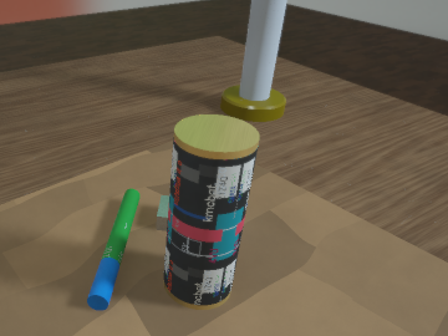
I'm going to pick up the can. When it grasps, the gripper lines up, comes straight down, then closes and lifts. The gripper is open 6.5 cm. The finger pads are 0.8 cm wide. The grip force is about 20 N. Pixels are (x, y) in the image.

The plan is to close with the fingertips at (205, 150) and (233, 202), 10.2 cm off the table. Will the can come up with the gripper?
Yes.
